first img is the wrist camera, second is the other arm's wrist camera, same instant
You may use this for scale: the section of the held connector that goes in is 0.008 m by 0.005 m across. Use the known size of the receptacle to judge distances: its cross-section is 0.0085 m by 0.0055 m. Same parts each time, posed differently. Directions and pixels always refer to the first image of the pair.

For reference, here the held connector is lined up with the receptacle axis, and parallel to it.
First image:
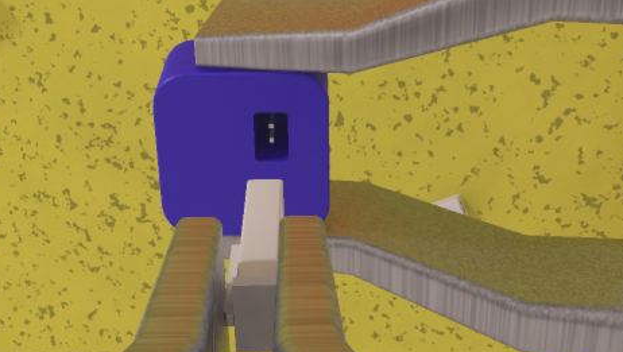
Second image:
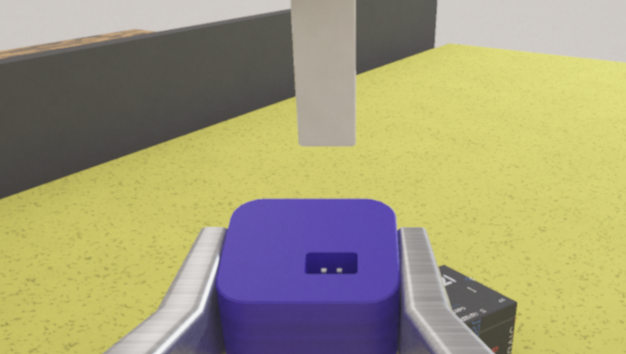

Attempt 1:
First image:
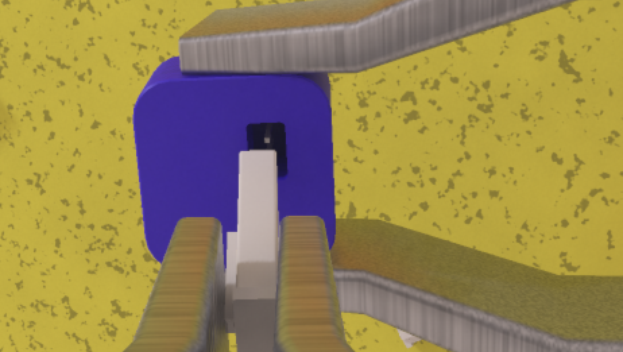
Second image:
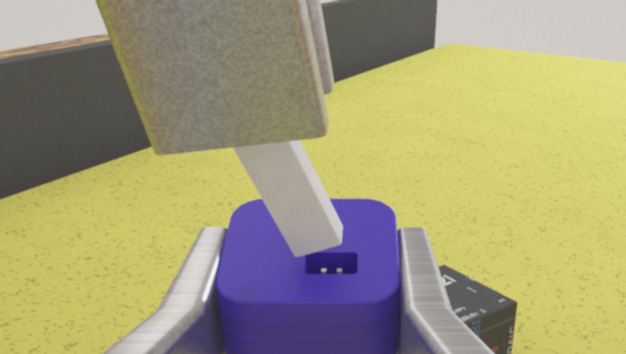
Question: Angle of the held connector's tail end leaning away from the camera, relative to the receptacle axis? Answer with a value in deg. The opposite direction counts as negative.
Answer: 20

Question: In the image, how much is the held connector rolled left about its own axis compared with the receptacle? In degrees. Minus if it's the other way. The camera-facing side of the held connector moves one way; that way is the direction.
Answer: -2

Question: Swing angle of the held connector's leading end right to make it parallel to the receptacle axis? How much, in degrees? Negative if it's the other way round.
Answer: 5

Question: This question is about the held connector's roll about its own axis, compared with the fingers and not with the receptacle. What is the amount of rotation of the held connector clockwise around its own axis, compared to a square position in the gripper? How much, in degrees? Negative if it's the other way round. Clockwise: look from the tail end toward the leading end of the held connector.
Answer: 0
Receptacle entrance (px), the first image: (267, 151)
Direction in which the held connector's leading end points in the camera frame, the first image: [-0.04, -0.67, 0.74]

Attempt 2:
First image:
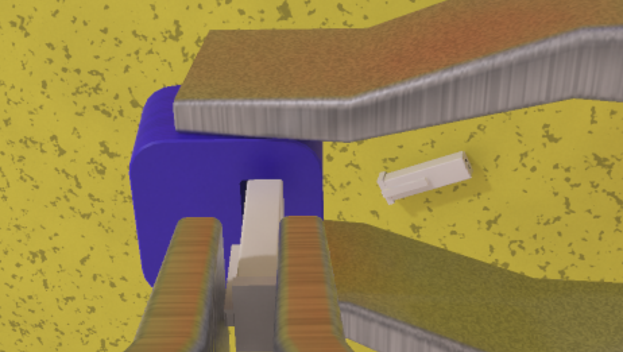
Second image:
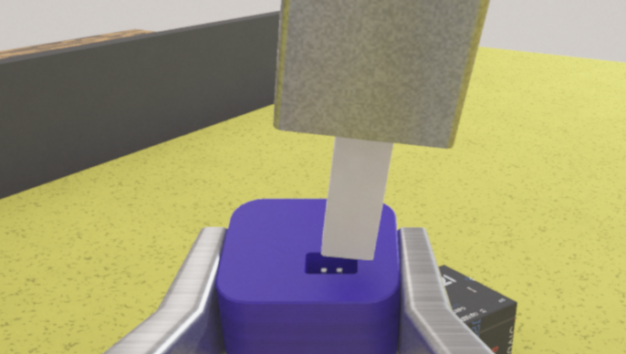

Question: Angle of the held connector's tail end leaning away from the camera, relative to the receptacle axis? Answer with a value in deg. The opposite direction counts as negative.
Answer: -7

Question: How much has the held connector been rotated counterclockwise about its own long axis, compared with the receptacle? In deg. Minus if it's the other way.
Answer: 0

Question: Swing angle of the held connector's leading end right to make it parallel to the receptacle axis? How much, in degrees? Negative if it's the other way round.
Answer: 0

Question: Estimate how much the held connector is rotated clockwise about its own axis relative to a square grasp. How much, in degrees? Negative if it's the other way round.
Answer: 0
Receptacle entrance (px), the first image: (259, 203)
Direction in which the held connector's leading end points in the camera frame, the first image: [-0.01, -0.49, 0.87]

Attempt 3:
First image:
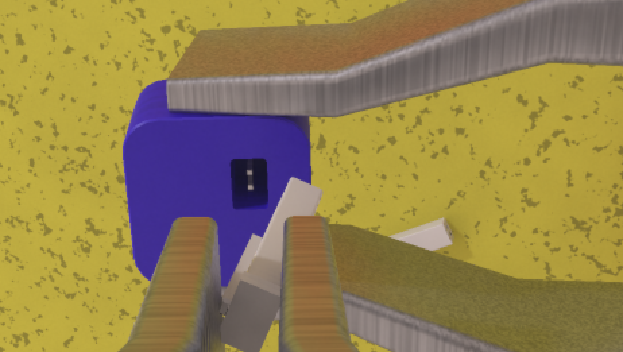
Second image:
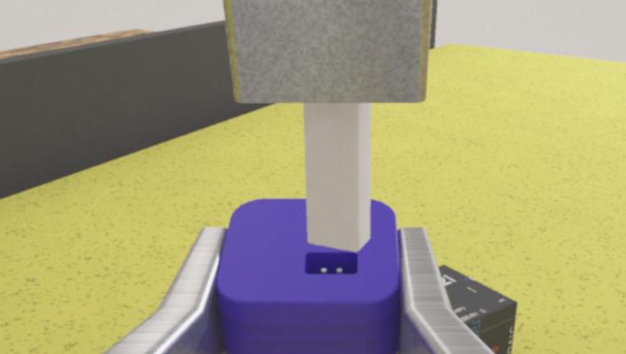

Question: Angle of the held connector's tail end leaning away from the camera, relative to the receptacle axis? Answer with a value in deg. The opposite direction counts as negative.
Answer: 1

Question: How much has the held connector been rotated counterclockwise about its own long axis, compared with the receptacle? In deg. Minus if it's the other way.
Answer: -22

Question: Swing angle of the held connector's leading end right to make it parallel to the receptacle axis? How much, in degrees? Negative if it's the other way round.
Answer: -12

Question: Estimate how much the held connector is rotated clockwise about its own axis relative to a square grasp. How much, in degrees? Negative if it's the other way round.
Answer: 22
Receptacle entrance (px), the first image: (249, 184)
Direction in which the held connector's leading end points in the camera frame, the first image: [0.18, -0.48, 0.86]

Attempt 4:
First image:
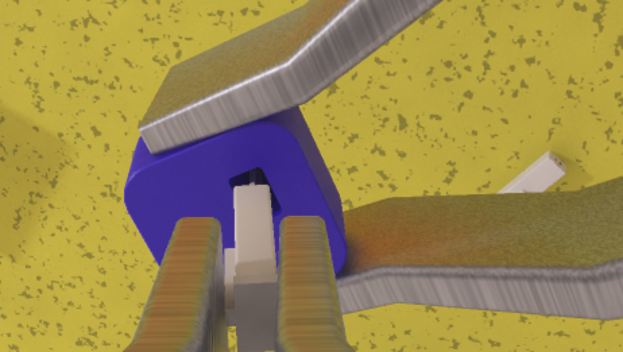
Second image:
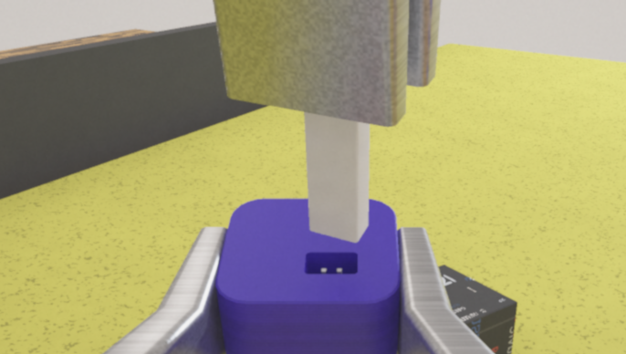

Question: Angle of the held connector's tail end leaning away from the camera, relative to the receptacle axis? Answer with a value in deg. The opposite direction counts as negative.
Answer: -1

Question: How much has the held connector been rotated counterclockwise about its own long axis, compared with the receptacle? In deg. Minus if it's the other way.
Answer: -22

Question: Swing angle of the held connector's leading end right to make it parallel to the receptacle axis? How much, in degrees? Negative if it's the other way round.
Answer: 2

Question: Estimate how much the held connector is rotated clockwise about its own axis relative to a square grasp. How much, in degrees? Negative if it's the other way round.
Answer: 0
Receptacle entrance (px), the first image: (255, 196)
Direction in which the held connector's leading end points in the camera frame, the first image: [-0.08, -0.45, 0.89]

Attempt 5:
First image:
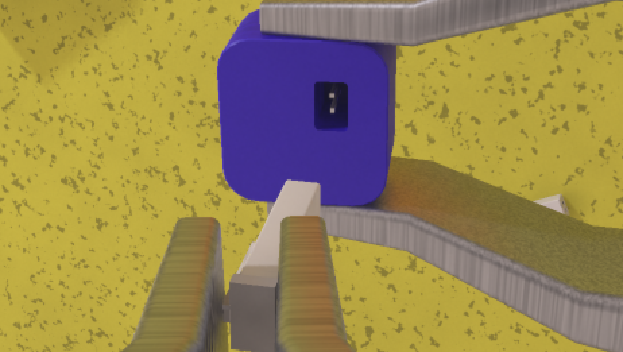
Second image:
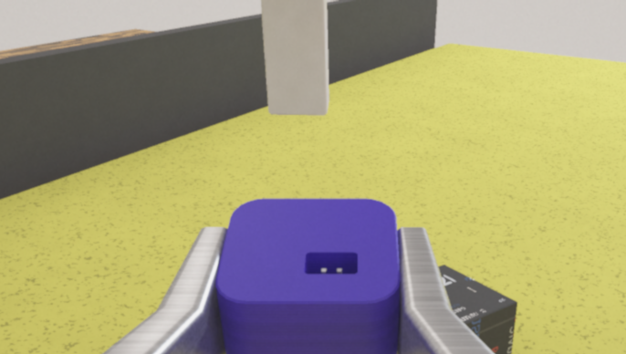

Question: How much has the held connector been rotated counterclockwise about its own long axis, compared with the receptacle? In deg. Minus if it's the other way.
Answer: -2

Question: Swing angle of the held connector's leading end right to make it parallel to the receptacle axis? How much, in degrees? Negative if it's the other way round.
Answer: -3

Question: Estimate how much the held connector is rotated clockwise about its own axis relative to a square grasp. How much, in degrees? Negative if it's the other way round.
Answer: 2
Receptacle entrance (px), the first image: (330, 106)
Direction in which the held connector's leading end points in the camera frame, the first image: [0.19, -0.48, 0.86]
